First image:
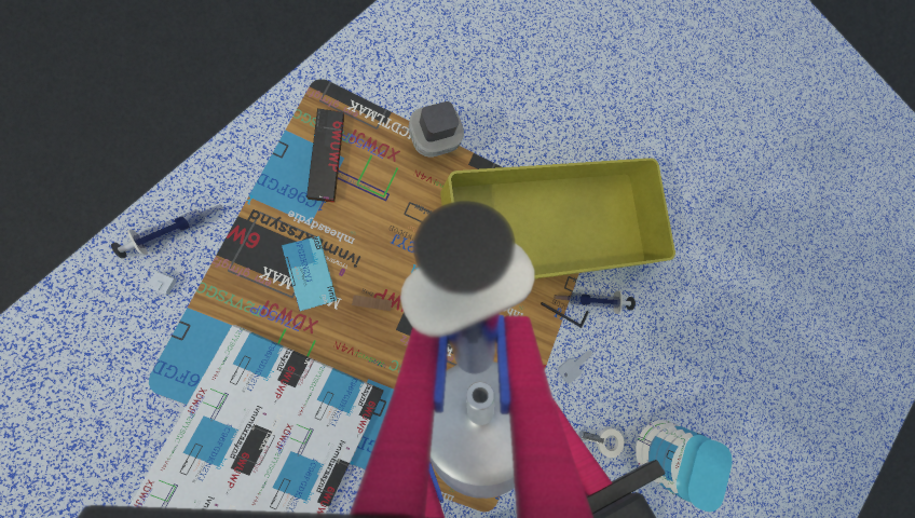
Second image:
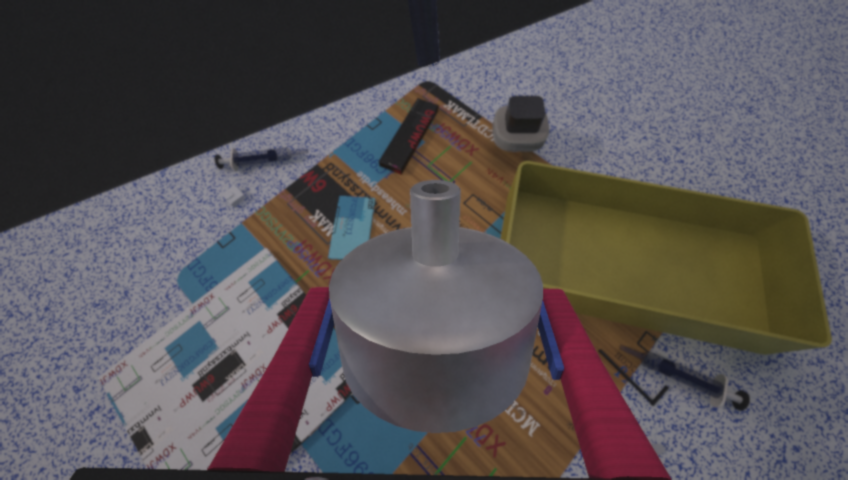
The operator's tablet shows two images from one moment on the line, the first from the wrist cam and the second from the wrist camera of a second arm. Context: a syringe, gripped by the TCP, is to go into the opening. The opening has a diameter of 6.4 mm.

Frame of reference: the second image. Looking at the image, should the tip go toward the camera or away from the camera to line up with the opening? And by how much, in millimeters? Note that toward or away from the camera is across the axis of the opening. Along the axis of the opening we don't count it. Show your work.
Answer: The second image: tip at (429, 63), opening at (435, 188)
The first image: tip at (475, 366), opening at (480, 395)
Let g be the gap along the axis, d the offset away from the second image's camera, and s the offset to the right in the second image
s ≈ -1.2 mm
In the second image it looks 23.6 mm out along the axis: 0.93 g + 0.37 d = 23.6
In the first image it looks 9.4 mm out along the axis: 0.37 g + 0.85 d + 0.38 s = 9.4
Solving: g = 25.1 mm, d = 0.7 mm
=> toward, 0.7 mm
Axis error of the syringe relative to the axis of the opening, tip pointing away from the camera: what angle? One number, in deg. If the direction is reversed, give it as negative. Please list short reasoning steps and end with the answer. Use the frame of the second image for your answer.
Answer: If it were straight, the syringe would be seen about 86° from end-on
It's seen about 73° from end-on
Its back end leans 86 - 73 = 13° toward the camera, so its tip points away from the camera
=> 13
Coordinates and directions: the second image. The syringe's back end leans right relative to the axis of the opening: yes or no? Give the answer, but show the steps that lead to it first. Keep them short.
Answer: Tip at (429, 63)
10 mm back along its center line: (422, 2)
If it were straight, that would be at (428, 0)
The difference has a component of 6.2 px left
At about 5.72 px/mm, that's 6.2 / 5.72 = 1.1 mm
Its back end leans asin(1.1 / 10) = 6° that way, so its tip points right
=> no
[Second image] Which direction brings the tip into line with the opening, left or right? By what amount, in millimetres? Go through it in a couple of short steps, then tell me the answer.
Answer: Tip at (429, 63), opening at (435, 188)
Gap along the axis ≈ 25.2 mm
Pushed straight in, it lands at (429, 187)
Its miss has a component of 5.4 px left
Scale that way ≈ 4.45 px/mm
Offset = 5.4 / 4.45 = 1.2 mm
=> right, 1.2 mm
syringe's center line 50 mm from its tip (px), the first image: (471, 321)
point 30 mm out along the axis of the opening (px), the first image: (479, 359)
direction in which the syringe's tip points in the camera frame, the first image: [0.06, 0.45, 0.89]
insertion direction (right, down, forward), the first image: [0.05, 0.66, 0.75]
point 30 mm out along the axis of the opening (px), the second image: (435, 34)
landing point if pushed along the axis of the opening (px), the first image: (476, 395)
